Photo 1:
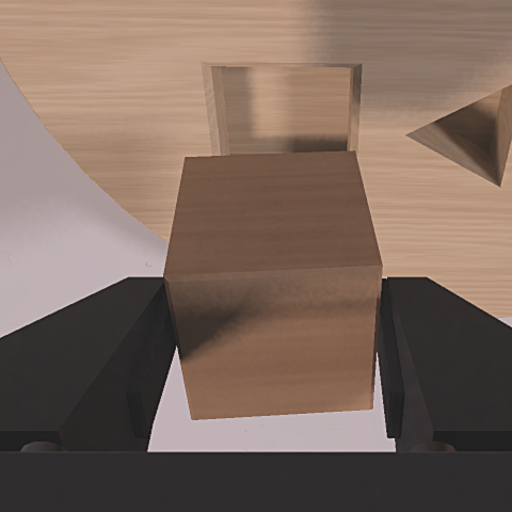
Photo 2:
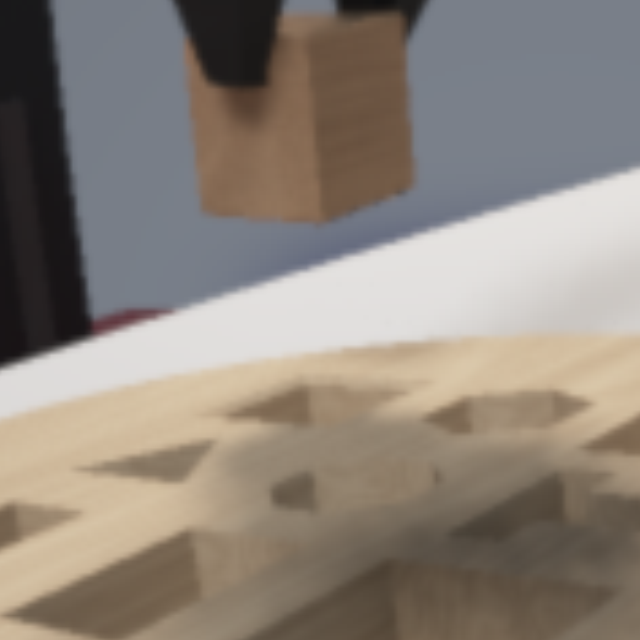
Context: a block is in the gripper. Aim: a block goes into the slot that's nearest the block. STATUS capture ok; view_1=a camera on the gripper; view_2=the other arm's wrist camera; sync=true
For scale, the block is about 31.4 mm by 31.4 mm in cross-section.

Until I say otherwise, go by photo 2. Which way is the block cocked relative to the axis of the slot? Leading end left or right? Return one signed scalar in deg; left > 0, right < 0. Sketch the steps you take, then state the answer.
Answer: Leading end at (309,202)
30 mm back along its center line: (296,56)
If it were straight, that would be at (293,56)
The difference has a component of 2.4 px right
At about 4.98 px/mm, that's 2.4 / 4.98 = 0.5 mm
Its tail end leans asin(0.5 / 30) = 1° that way, so its leading end points left
Answer: 1

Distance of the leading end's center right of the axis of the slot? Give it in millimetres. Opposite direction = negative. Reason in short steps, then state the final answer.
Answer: Leading end at (309,202), slot at (315,398)
Gap along the axis ≈ 41.7 mm
Pushed straight in, it lands at (332,399)
Its miss has a component of 16.5 px right
Scale that way ≈ 4.75 px/mm
Offset = 16.5 / 4.75 = 3.5 mm
Answer: 3.5

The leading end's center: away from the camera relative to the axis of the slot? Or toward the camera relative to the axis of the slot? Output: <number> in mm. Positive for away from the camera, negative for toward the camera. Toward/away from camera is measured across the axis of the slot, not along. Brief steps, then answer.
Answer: Photo 2: leading end at (309,202), slot at (315,398)
Photo 1: leading end at (274,223), slot at (284,134)
Let g be the gap along the axis, d the offset away from photo 2's camera, and s the offset to the right in photo 2
s ≈ 3.5 mm
In photo 2 it looks 39.9 mm out along the axis: 0.97 g + 0.22 d = 39.9
In photo 1 it looks -0.4 mm across the axis (right is positive): -0.69 d - 0.73 s = -0.4
Solving: g = 41.8 mm, d = -3.1 mm
Answer: -3.1

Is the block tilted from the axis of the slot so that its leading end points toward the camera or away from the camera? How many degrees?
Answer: Away, 6 degrees
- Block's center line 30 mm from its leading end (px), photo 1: (277,323)
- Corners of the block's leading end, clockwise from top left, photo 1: (189,158), (350,152), (347,278), (207,285)
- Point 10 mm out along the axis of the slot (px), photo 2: (310,352)
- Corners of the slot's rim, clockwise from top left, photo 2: (204,414), (305,375), (425,382), (327,424)
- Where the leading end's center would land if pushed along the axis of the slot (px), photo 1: (283,117)
